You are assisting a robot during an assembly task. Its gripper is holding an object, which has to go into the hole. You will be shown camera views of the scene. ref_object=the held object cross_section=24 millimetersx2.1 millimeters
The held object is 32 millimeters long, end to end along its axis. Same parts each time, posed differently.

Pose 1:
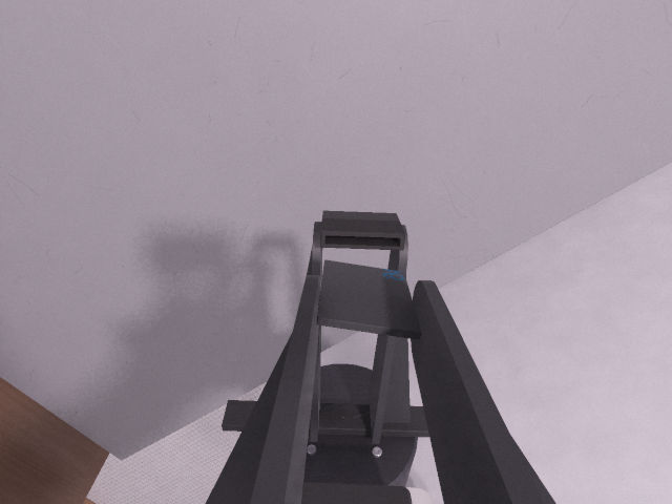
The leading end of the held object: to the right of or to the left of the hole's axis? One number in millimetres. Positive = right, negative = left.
-0.9
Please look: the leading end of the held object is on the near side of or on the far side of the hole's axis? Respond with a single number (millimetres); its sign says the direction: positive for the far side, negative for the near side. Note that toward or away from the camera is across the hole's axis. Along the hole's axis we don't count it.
+3.1
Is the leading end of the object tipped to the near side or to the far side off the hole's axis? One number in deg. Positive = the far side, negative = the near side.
-1
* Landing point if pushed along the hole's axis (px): [361, 250]

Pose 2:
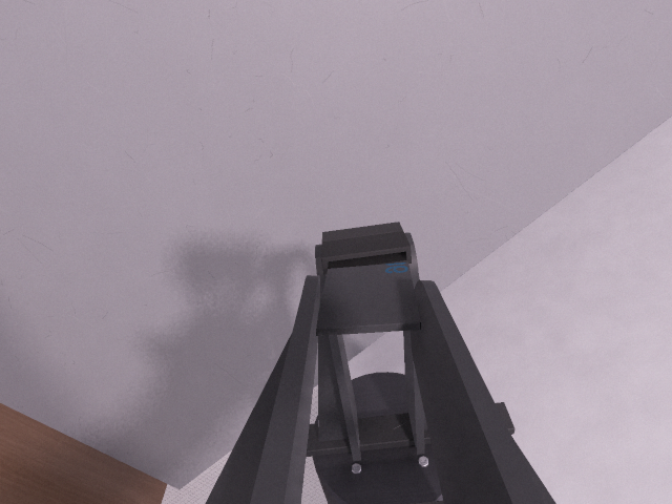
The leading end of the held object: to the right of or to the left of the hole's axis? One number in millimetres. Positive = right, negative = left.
0.0
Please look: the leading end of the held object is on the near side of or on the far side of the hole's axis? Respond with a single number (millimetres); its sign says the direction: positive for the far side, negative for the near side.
0.0
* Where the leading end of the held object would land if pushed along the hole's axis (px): [366, 261]

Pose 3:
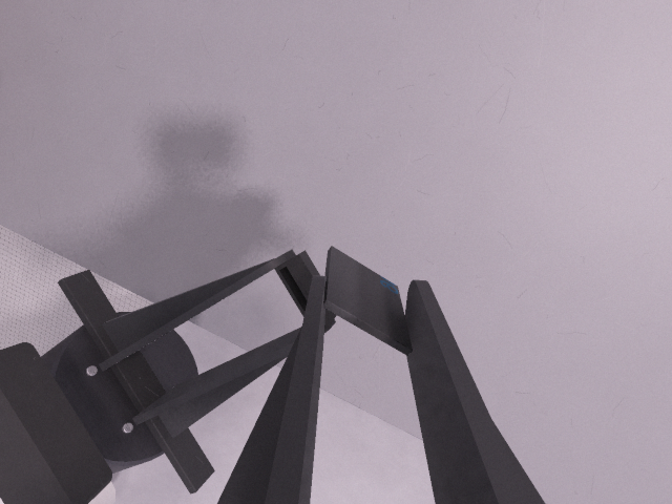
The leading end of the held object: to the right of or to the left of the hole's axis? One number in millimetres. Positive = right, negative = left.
+23.7
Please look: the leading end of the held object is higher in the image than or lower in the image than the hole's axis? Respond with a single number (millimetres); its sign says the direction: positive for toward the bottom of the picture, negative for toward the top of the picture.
-14.6
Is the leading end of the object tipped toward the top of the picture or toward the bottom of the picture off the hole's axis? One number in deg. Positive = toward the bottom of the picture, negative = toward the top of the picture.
-14
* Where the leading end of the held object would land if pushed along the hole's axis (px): [368, 259]

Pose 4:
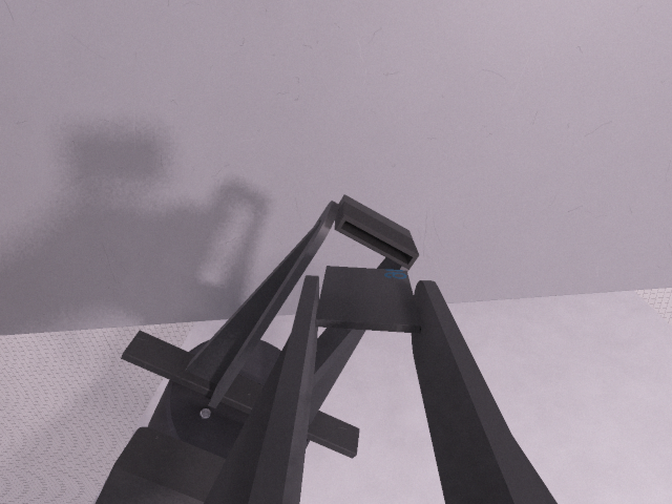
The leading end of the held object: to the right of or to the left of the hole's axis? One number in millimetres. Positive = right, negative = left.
-4.5
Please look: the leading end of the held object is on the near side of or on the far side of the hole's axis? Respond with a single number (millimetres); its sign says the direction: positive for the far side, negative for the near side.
+4.7
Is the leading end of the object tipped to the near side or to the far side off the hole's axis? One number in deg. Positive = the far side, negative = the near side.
+3
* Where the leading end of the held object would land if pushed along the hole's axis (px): [365, 258]

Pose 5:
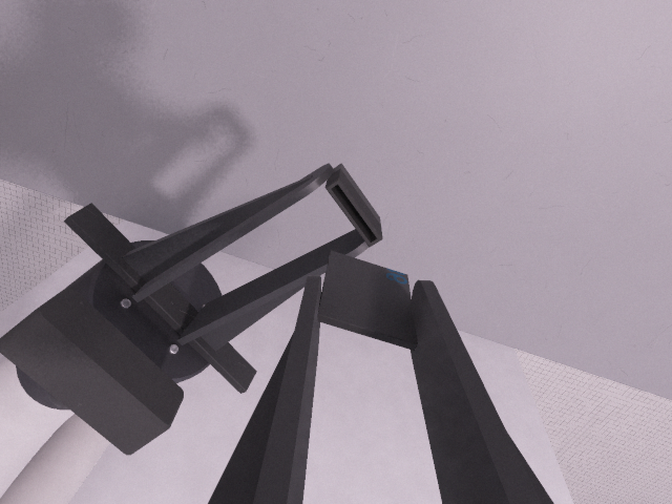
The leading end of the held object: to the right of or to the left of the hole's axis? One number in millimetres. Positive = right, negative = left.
+4.4
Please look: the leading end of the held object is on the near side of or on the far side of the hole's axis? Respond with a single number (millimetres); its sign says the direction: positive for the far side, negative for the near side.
+5.5
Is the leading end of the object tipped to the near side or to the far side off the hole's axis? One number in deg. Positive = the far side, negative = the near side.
-2
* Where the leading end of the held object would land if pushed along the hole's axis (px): [366, 228]

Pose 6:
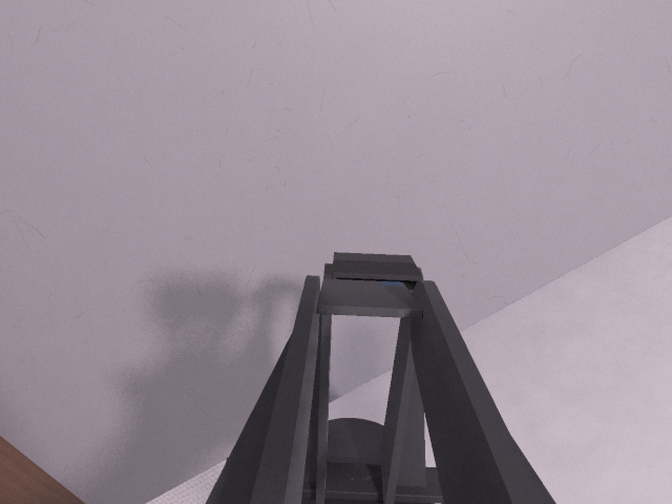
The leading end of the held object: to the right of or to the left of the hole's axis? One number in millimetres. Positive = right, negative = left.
-4.1
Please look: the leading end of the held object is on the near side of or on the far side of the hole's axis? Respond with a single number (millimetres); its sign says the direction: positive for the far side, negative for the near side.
-1.7
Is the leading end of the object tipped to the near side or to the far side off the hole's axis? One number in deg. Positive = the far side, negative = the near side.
+8
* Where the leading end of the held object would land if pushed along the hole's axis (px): [362, 280]

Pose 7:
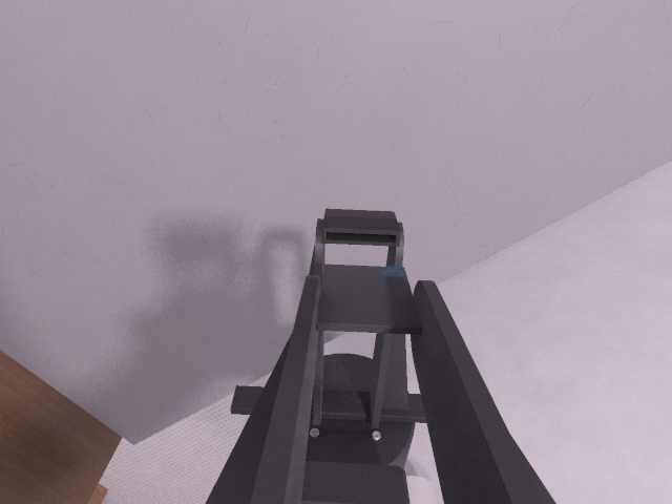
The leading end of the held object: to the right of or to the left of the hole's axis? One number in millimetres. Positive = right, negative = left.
0.0
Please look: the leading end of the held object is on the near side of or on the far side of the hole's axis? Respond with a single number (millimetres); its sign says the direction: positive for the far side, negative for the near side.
0.0
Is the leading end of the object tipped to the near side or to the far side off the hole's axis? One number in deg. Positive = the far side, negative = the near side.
0
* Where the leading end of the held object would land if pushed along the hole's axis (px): [361, 237]

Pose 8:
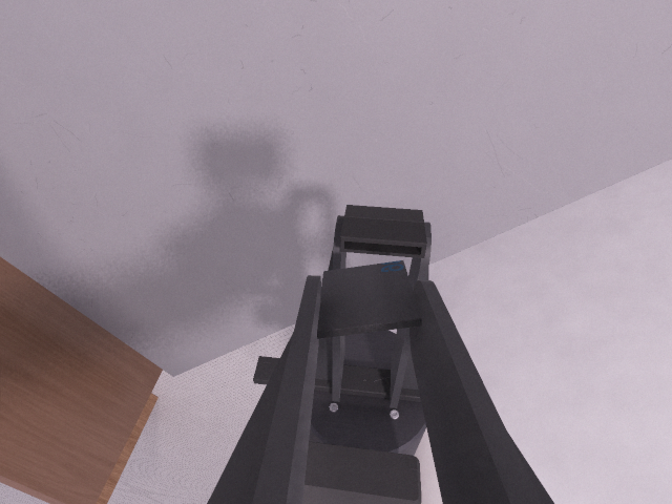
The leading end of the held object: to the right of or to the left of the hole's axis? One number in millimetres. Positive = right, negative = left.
-5.4
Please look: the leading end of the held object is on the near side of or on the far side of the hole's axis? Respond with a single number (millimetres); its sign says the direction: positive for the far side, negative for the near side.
-0.4
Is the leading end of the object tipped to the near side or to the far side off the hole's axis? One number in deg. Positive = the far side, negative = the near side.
+10
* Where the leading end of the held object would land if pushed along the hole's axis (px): [365, 245]
